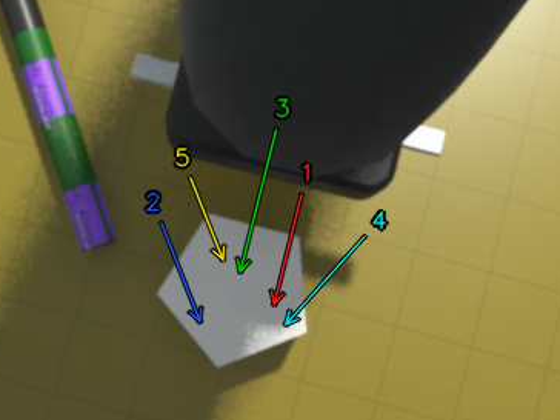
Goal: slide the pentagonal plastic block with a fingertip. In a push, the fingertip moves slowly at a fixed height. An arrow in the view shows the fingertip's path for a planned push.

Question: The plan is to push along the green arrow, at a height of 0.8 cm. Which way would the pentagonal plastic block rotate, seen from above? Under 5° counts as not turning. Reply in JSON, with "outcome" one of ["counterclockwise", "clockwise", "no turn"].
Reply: {"outcome": "no turn"}
